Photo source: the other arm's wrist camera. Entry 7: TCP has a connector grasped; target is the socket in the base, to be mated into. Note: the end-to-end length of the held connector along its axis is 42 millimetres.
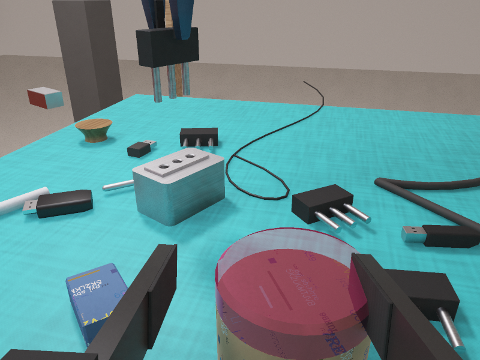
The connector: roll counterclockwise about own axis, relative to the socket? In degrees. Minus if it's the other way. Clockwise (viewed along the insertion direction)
0

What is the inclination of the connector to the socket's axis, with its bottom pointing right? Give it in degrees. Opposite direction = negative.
0

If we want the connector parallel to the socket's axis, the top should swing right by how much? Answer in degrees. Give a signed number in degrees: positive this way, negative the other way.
0

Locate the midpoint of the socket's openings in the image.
(177, 160)

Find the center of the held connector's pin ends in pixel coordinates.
(173, 98)

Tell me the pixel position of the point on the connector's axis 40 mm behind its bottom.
(168, 31)

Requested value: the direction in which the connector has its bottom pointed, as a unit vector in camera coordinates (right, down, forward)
[0.00, 0.90, 0.43]

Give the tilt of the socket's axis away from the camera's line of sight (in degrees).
68°

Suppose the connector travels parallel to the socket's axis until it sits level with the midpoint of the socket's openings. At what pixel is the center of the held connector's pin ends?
(177, 160)

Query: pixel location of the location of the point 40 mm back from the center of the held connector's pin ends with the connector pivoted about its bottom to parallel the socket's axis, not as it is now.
(168, 31)
